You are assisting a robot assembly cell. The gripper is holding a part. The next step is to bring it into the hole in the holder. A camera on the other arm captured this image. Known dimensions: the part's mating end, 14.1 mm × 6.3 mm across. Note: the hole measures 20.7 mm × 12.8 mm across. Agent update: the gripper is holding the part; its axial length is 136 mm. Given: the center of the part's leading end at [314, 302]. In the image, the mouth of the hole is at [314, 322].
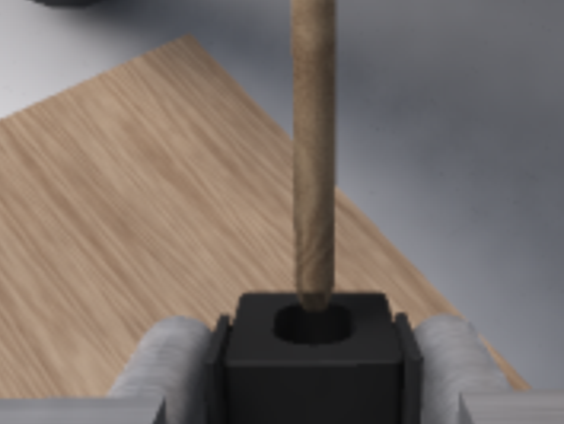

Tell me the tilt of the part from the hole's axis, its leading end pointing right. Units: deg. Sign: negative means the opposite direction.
-0.3

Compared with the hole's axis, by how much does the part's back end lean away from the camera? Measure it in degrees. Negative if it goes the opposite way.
0.0

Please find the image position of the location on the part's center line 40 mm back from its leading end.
[314, 43]

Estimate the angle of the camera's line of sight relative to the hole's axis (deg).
70.6°

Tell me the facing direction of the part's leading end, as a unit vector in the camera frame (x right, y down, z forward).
[-0.03, 0.95, 0.33]

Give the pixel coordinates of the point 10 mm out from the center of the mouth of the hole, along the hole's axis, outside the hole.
[313, 262]

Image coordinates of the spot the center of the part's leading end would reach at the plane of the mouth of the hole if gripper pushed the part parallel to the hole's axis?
[314, 318]
